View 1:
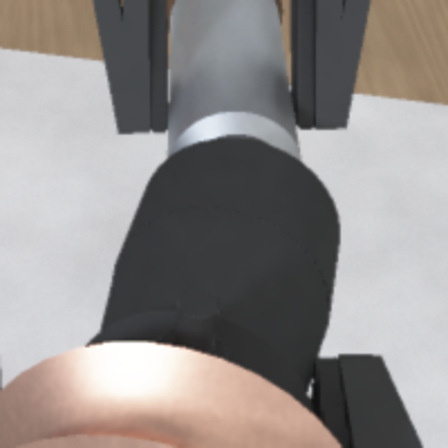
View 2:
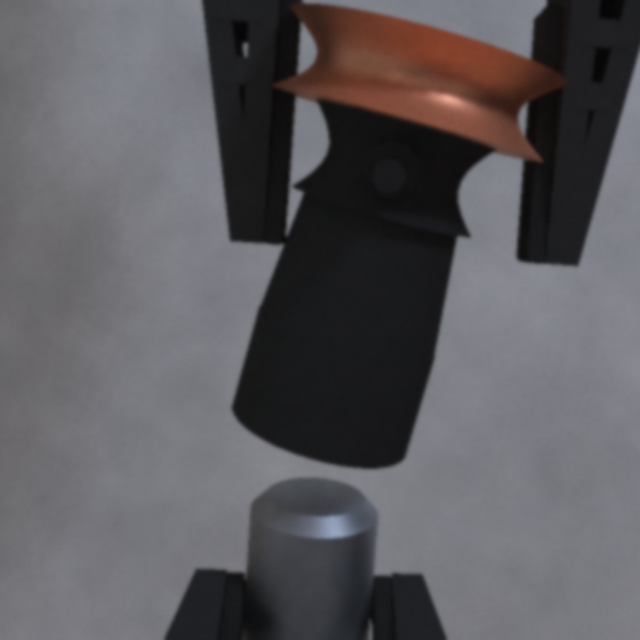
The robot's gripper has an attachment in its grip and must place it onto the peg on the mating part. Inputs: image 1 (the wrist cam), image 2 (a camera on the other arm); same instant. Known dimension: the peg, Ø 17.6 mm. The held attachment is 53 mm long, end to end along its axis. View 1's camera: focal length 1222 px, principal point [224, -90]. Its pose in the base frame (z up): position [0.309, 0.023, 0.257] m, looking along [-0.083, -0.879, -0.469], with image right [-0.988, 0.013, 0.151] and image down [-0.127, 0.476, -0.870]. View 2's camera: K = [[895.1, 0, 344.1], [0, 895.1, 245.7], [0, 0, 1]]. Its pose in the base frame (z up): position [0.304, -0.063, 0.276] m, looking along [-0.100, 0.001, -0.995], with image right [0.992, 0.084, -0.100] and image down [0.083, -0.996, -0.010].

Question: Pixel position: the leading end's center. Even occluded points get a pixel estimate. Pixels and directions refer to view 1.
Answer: [239, 223]

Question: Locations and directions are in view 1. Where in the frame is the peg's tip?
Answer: [235, 179]

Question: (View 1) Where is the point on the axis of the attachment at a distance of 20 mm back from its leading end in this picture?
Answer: [209, 336]

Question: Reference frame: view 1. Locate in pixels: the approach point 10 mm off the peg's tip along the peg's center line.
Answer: [238, 227]

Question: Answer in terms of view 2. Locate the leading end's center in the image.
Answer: [318, 430]

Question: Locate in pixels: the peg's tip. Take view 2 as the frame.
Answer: [315, 496]

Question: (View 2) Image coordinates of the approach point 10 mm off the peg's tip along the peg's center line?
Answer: [320, 425]

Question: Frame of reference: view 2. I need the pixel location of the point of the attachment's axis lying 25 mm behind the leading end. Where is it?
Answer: [369, 253]

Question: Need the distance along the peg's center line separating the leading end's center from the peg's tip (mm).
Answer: 9

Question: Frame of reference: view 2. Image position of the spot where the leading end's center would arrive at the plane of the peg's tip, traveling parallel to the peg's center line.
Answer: [314, 495]

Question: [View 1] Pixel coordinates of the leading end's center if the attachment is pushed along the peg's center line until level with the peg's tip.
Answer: [236, 179]

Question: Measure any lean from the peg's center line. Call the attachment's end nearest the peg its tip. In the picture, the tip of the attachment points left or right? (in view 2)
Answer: left

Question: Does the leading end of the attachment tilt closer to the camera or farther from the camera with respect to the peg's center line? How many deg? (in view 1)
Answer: 1 degree farther
